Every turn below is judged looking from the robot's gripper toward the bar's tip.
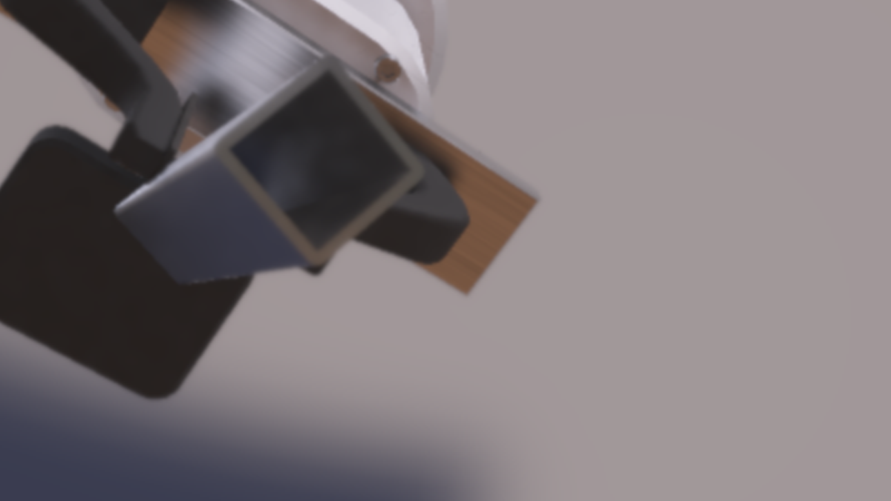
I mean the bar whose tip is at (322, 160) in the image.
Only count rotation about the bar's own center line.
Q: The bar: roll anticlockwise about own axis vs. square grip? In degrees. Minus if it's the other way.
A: 19.0

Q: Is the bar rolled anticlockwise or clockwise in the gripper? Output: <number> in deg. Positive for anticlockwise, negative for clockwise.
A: 19.0

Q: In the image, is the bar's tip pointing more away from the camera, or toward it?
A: Toward
